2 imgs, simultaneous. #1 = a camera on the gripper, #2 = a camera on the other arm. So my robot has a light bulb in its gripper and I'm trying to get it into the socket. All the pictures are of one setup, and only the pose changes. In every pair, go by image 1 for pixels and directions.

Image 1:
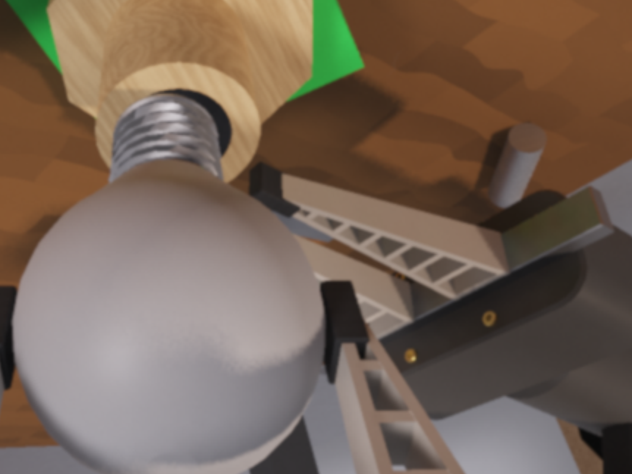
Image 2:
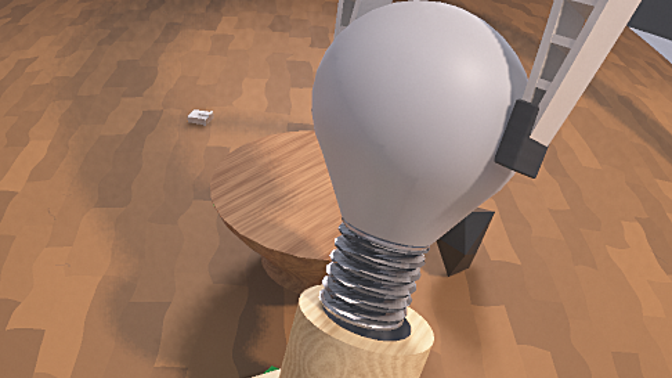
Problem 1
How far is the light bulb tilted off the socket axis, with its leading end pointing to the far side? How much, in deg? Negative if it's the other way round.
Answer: 0
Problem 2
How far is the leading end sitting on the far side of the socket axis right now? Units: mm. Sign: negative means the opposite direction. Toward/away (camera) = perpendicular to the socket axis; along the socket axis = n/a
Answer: -0.1
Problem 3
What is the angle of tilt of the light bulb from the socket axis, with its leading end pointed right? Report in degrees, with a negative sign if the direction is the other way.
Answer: 0
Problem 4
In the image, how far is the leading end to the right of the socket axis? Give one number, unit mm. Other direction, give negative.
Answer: -3.1
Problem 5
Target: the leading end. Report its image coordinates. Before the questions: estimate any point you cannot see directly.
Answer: (165, 135)

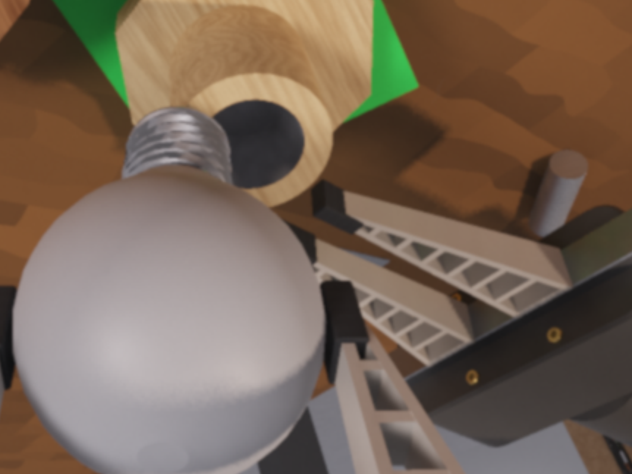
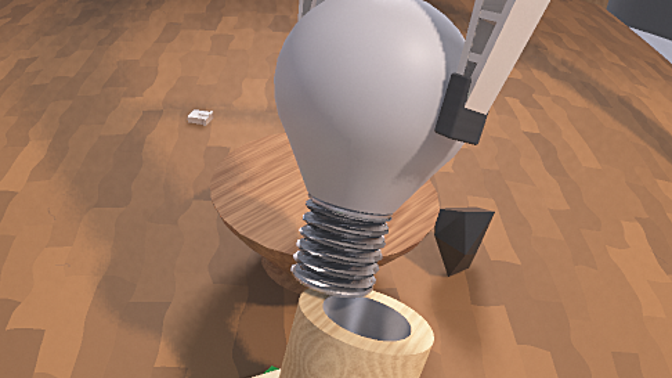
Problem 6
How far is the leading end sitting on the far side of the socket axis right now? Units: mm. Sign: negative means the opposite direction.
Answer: -2.7
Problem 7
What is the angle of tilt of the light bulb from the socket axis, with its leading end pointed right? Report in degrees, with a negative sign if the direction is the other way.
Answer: 3
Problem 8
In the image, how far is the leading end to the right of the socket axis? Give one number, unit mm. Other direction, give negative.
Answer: -18.1
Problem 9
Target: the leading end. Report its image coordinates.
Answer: (178, 149)

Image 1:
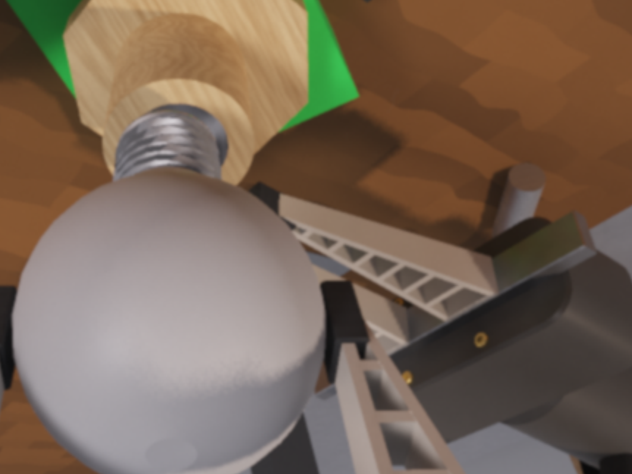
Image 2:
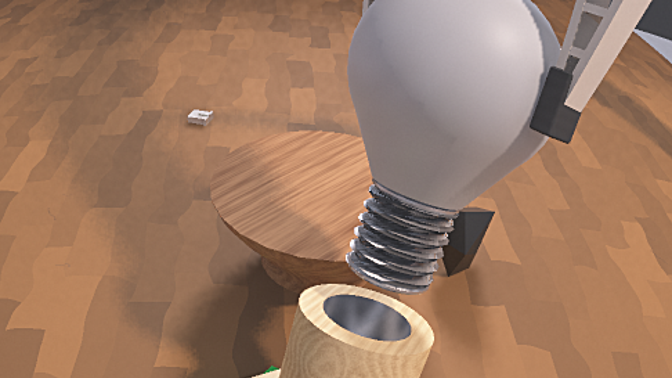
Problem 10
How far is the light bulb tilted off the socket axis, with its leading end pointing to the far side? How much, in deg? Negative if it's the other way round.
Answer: 1
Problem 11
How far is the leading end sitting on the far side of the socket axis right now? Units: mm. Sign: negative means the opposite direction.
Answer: -5.6
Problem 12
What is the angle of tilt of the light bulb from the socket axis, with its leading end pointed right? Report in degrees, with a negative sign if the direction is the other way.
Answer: -2
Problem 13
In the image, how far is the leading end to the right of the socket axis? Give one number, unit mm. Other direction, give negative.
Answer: -2.8
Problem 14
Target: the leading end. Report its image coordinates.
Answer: (167, 153)

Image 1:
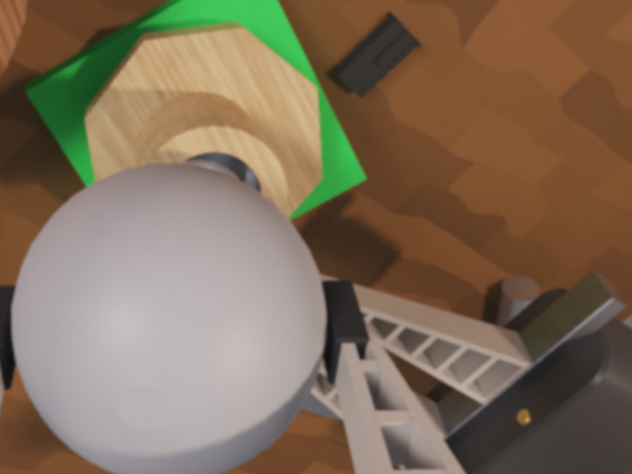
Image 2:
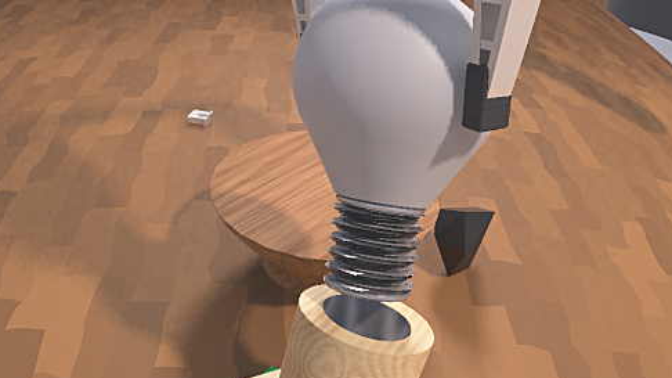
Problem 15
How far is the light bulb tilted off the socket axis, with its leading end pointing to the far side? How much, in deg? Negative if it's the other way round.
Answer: 4
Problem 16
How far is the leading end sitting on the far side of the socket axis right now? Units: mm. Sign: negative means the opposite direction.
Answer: -1.9
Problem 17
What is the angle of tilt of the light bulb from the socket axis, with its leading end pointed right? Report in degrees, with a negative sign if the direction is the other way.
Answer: 10
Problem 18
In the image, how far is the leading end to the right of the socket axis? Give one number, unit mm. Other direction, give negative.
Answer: -3.5
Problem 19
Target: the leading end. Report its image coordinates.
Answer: (200, 206)

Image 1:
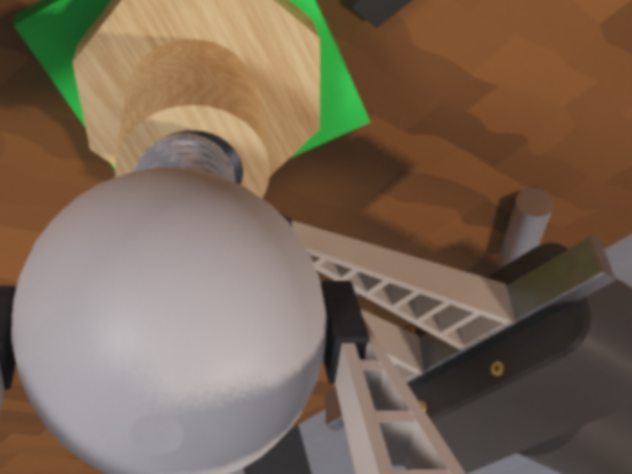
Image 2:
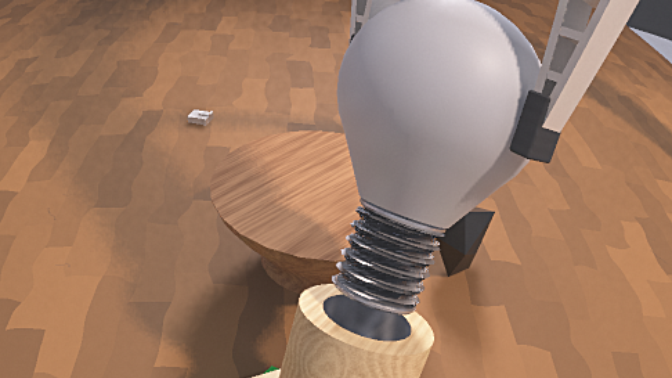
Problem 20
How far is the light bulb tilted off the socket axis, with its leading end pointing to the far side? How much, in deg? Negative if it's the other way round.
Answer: 7
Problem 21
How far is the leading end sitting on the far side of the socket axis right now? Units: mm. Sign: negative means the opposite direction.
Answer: -2.1
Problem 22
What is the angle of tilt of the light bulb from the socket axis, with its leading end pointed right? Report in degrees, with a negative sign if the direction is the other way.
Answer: 3
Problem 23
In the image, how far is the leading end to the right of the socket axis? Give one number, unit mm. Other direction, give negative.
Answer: -1.9
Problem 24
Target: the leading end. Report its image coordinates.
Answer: (184, 178)
